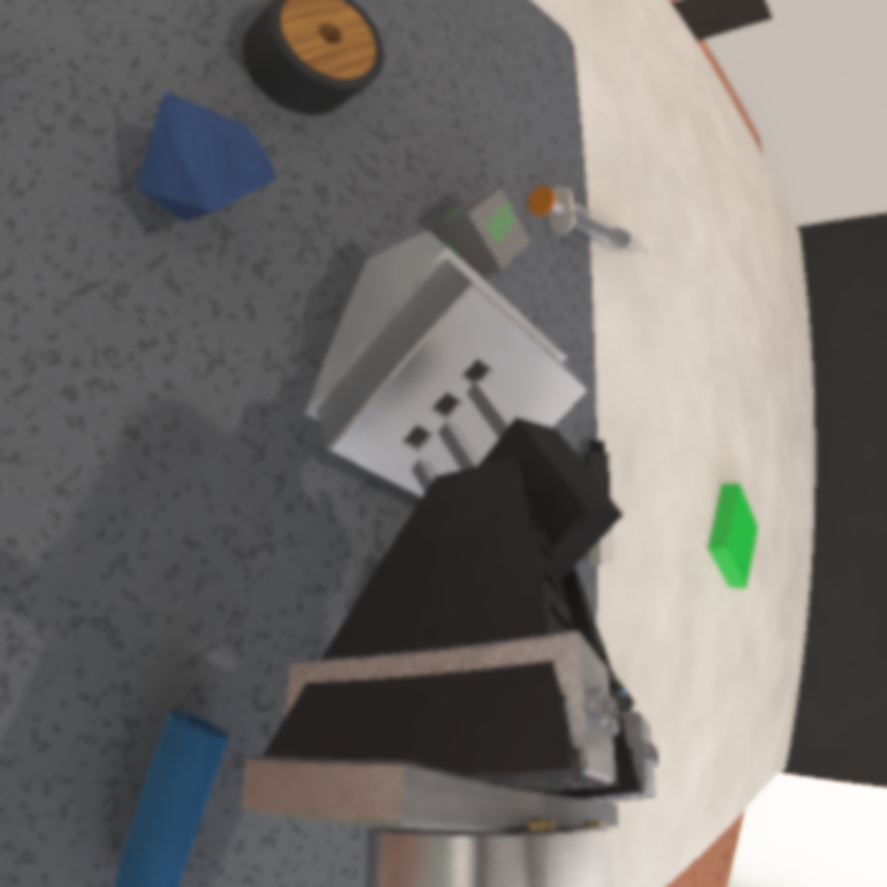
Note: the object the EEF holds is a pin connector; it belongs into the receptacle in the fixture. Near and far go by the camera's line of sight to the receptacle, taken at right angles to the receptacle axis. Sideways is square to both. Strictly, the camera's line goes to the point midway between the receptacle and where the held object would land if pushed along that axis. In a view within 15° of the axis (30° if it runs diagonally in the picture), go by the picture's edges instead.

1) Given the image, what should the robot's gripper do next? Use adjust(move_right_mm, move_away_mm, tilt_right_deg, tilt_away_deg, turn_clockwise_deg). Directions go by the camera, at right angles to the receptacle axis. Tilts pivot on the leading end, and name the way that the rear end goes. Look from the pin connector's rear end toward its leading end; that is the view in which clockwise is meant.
adjust(2.8, 9.1, -1, -11, 12)
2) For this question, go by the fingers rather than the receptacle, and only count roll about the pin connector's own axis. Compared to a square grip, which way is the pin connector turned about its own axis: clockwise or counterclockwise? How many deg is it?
30 deg counterclockwise
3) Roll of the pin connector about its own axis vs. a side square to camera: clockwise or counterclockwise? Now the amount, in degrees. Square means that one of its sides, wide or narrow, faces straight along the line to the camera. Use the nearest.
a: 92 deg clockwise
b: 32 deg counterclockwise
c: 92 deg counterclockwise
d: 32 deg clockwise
b
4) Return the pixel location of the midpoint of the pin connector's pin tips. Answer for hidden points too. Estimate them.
(447, 428)
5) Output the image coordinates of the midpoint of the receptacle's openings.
(447, 406)
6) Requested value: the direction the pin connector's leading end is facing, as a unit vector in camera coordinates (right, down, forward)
[-0.47, -0.71, 0.53]
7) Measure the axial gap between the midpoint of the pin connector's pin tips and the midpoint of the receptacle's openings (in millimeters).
18.4
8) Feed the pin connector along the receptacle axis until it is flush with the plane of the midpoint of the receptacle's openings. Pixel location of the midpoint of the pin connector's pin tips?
(422, 388)
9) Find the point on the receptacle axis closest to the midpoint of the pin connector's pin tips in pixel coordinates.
(472, 446)
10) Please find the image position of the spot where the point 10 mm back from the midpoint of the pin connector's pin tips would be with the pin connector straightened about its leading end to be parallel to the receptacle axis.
(462, 453)
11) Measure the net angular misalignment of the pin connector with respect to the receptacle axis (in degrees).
11
